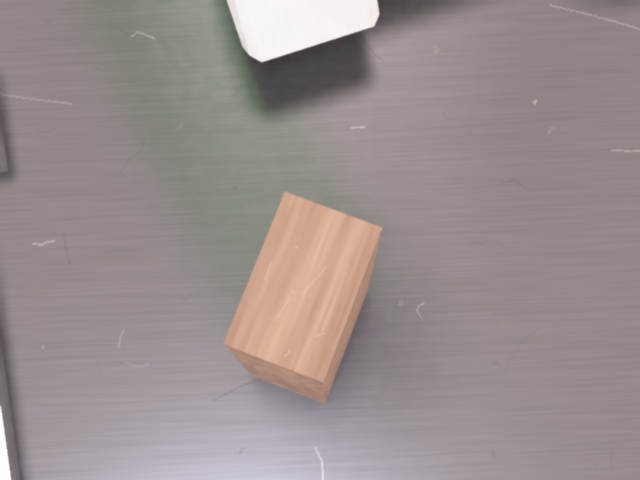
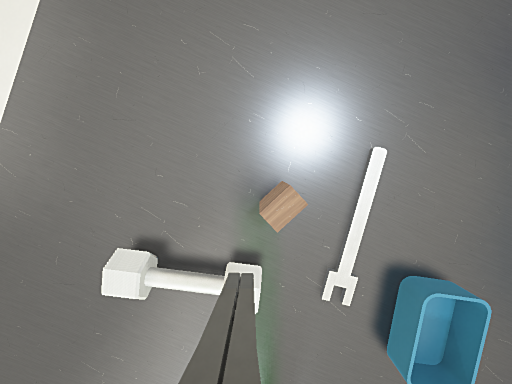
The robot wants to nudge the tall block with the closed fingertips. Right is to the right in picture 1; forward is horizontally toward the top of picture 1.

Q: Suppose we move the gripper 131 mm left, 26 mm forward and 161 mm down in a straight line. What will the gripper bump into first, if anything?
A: Nothing
